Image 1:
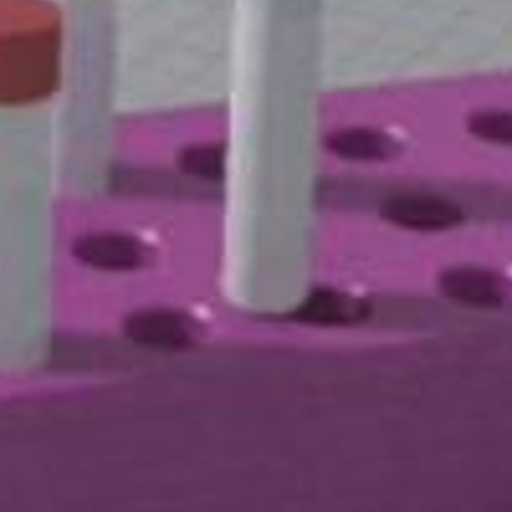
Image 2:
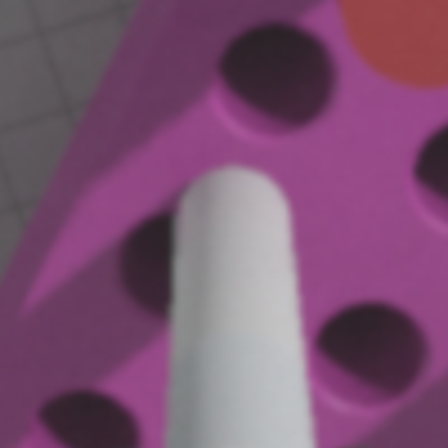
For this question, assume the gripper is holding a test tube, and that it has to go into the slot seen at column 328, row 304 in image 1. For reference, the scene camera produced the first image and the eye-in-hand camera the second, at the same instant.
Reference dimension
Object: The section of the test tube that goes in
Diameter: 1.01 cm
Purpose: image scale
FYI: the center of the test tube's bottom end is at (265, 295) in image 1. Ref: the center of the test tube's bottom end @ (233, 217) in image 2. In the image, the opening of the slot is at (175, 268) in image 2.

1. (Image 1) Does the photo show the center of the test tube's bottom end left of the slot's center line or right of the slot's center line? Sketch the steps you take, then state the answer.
Tip at (265, 295), slot at (328, 304)
Gap along the axis ≈ 1.0 mm
Pushed straight in, it lands at (264, 302)
Its miss has a component of 63.2 px left
Scale that way ≈ 8.36 px/mm
Offset = 63.2 / 8.36 = 7.6 mm
=> Left
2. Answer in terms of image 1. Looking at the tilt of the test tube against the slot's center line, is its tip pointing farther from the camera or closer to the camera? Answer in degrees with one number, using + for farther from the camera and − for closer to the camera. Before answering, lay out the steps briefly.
If it were straight, the test tube would be seen about 62° from end-on
It's seen about 62° from end-on
Its rear end leans 62 - 62 = 0°
=> 0
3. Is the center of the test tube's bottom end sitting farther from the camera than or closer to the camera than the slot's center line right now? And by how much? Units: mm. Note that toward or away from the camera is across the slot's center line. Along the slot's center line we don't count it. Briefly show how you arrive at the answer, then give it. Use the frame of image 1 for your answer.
Image 1: tip at (265, 295), slot at (328, 304)
Image 2: tip at (233, 217), slot at (175, 268)
Let g be the gap along the axis, d the offset away from image 1's camera, and s the offset to the right in image 1
s ≈ -7.6 mm
In image 1 it looks 0.6 mm out along the axis: 0.88 g + 0.48 d = 0.6
In image 2 it looks 5.0 mm across the axis (right is positive): 0.71 d - 0.71 s = 5.0
Solving: g = 1.0 mm, d = -0.6 mm
=> 0.6 mm closer
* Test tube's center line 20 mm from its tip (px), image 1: (272, 145)
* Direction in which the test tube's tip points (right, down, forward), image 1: [-0.04, 0.91, 0.41]
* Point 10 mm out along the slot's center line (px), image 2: (174, 310)
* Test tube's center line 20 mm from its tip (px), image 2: (235, 301)
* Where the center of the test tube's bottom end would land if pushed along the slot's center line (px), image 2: (232, 213)
